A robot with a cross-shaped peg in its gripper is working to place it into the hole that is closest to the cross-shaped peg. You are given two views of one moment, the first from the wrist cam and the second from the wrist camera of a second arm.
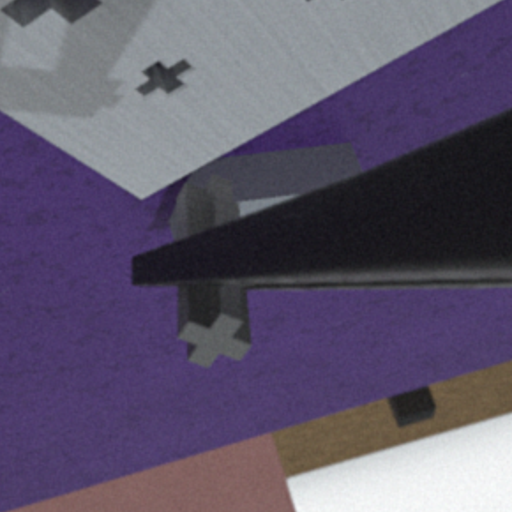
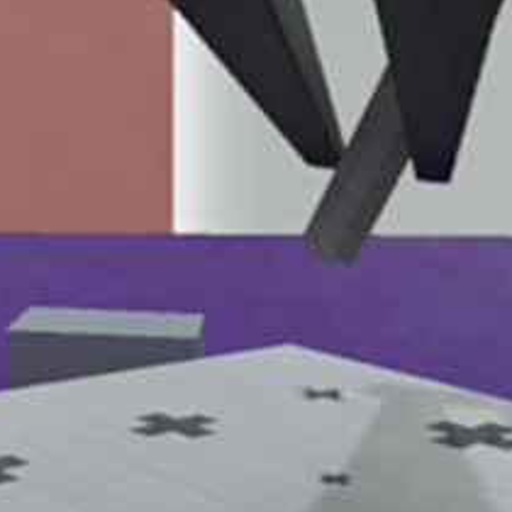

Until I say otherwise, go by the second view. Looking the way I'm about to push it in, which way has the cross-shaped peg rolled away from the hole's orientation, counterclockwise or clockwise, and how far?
Counterclockwise, 31°.
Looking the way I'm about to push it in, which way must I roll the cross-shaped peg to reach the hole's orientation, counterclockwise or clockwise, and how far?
Clockwise, 31°.
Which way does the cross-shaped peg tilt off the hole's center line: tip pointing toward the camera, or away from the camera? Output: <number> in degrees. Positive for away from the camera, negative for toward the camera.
22
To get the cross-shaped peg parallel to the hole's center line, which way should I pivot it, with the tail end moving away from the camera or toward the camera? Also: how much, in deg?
away, 22°
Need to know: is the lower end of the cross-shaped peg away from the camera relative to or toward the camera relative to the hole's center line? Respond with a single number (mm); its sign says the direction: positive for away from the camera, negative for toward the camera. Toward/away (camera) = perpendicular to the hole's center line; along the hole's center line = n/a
-1.0
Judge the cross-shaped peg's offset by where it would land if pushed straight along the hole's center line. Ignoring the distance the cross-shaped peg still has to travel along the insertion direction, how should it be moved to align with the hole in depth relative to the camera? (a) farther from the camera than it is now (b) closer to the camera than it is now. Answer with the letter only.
a
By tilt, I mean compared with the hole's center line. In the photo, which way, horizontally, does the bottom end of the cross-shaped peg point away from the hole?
Left
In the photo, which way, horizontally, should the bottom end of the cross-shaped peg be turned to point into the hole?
Right
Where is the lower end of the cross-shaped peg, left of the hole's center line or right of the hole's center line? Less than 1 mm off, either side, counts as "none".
none
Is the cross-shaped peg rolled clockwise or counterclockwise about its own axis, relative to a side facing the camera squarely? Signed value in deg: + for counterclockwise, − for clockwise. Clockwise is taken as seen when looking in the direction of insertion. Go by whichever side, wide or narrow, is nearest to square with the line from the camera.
-4
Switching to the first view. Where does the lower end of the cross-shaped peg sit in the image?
(207, 200)
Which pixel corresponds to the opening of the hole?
(163, 80)
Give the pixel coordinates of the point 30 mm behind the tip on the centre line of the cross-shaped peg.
(213, 316)
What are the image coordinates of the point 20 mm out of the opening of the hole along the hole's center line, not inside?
(194, 173)
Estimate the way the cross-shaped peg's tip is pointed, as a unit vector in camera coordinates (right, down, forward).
[0.09, -0.68, 0.73]
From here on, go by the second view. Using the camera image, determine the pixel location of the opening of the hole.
(323, 392)
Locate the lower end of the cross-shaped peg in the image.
(329, 249)
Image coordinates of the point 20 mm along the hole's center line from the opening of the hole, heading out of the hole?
(328, 283)
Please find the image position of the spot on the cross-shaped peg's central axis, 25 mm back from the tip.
(392, 126)
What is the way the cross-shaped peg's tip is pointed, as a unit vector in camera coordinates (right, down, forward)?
[-0.47, 0.69, 0.55]
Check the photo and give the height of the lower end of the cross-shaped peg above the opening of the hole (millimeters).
26.2 mm
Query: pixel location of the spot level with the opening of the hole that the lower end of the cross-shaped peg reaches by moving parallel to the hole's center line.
(322, 393)
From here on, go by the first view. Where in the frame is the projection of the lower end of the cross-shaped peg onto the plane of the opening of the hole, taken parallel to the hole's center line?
(166, 76)
